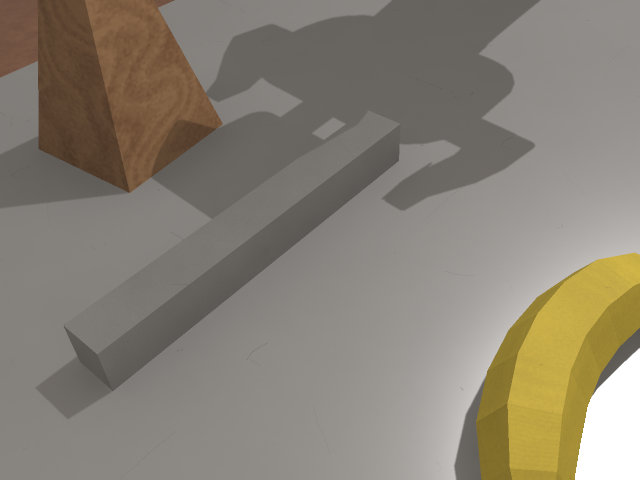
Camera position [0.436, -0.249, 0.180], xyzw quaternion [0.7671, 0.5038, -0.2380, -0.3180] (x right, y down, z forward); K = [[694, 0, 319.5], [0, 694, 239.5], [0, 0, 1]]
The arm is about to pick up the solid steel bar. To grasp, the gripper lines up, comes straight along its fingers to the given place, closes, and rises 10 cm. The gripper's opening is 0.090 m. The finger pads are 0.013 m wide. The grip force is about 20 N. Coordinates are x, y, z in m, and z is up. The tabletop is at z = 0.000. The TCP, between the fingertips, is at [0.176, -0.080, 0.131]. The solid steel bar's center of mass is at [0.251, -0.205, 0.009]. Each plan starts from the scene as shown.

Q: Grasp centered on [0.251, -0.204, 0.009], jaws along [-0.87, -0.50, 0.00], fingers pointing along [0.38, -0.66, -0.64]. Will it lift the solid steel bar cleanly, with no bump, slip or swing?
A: Yes

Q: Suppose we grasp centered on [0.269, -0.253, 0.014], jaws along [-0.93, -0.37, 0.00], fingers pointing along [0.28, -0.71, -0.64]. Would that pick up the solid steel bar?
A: Yes

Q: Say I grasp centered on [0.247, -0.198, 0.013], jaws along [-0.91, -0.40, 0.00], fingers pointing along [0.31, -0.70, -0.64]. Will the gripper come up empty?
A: No.

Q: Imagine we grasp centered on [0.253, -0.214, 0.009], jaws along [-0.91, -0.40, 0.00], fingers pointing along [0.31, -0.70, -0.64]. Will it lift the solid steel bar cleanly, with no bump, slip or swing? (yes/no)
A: yes

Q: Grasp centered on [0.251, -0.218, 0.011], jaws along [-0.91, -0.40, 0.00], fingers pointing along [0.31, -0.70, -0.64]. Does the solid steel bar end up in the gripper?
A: Yes.
